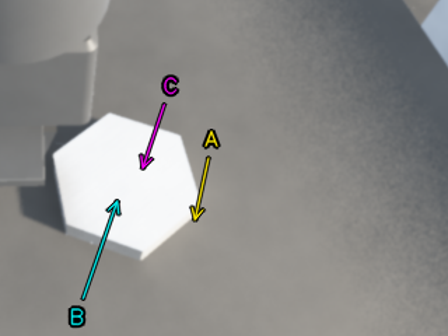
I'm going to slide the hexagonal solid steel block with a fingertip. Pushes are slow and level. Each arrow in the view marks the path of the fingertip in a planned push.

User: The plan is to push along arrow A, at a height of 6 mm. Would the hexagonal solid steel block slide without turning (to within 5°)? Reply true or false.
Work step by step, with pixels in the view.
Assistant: The push goes from (208, 157) to (195, 219).
In the view, it goes mostly down.
The center of mass is at (124, 184).
The push's line passes right of the center of mass.
Pushing down, right of the center of mass, turns it clockwise.
Answer: false
